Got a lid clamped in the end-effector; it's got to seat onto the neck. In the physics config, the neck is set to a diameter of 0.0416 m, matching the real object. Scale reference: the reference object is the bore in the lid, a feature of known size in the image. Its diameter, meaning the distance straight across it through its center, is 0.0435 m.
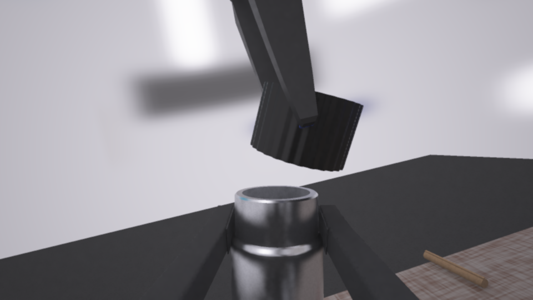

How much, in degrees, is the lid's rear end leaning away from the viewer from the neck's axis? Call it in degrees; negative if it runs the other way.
-10

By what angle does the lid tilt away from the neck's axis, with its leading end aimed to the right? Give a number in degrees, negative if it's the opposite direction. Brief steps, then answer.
Leading end at [296, 154]
10 mm back along its center line: [301, 134]
If it were straight, that would be at [295, 134]
The difference has a component of 5.3 px to the right
At about 2.02 px/mm, that's 5.3 / 2.02 = 2.6 mm
Its rear end leans asin(2.6 / 10) = 15° that way, so its leading end points to the left
So: -15

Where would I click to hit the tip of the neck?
[275, 191]

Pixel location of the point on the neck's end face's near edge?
[274, 200]

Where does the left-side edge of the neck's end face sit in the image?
[237, 191]

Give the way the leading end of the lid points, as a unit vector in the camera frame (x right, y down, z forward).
[-0.24, 0.95, 0.21]

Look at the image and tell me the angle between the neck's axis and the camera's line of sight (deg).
79

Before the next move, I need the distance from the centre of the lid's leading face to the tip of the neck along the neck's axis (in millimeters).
19.0

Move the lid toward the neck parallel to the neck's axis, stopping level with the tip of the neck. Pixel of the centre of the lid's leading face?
[296, 191]
